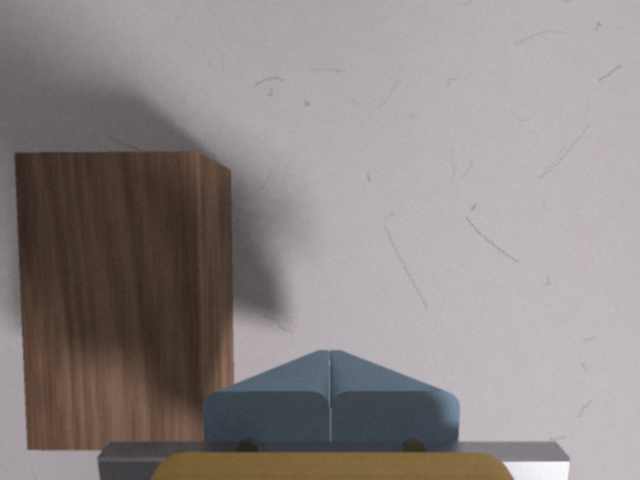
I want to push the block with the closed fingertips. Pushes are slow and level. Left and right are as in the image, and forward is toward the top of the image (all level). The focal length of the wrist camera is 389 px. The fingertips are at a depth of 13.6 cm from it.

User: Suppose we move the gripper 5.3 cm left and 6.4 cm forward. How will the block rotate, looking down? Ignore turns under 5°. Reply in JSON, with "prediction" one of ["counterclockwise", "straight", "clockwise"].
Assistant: {"prediction": "counterclockwise"}
